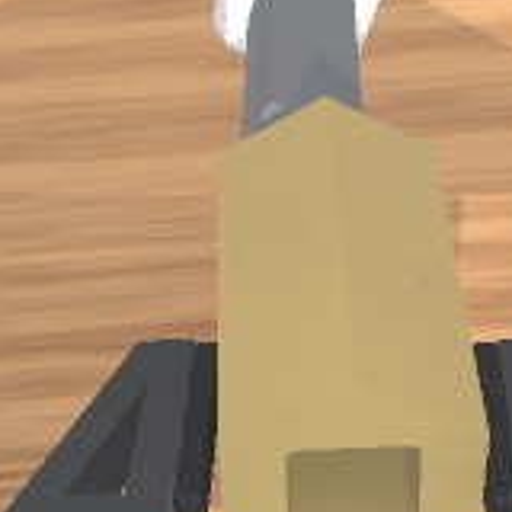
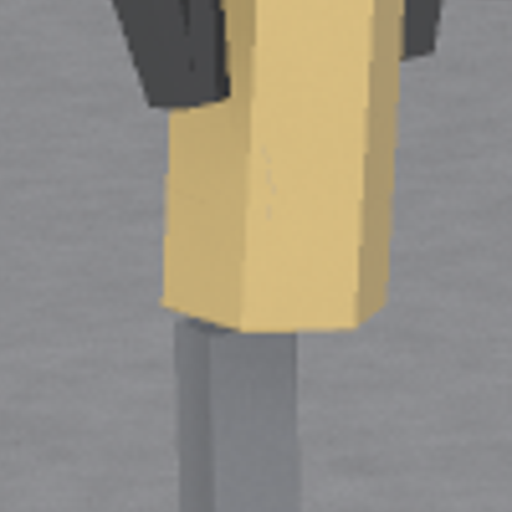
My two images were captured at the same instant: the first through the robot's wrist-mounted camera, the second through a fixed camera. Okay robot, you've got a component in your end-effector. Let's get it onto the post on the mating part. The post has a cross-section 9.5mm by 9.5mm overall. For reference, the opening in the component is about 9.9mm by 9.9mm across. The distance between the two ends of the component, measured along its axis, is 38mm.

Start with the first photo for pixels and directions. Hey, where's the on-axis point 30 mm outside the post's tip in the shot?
[302, 354]
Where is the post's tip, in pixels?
[300, 159]
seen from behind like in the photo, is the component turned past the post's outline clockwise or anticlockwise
anticlockwise
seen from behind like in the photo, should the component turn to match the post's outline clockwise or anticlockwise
clockwise
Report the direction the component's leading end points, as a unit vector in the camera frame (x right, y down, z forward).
[-0.06, -0.66, 0.75]
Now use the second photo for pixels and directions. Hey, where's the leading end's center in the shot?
[274, 308]
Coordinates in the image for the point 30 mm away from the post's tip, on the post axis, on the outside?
[226, 15]
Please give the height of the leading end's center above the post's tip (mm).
1.5 mm
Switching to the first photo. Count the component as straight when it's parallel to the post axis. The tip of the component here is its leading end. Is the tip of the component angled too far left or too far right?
Too far left
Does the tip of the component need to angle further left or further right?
Further right
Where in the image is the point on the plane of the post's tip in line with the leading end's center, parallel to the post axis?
[325, 191]
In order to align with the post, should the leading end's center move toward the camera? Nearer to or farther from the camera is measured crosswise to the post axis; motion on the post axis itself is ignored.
Yes
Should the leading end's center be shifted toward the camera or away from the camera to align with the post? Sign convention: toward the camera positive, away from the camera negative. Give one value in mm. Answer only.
3.5
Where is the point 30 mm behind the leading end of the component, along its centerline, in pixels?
[346, 420]
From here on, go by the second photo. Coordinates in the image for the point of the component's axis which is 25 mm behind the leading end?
[287, 54]
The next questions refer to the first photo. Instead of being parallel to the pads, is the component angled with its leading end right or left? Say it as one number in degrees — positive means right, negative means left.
-4
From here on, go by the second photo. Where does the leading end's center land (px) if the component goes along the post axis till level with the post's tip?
[275, 322]
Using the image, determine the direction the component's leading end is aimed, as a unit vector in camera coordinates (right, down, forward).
[-0.05, 0.93, 0.37]
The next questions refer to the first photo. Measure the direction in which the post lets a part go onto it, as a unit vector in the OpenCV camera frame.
[-0.03, -0.61, 0.79]
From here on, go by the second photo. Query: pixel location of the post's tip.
[234, 321]
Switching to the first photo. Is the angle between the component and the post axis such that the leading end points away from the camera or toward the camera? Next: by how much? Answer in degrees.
Toward, 4 deg
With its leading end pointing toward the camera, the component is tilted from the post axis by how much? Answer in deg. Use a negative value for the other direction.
4
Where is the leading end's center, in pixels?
[325, 200]
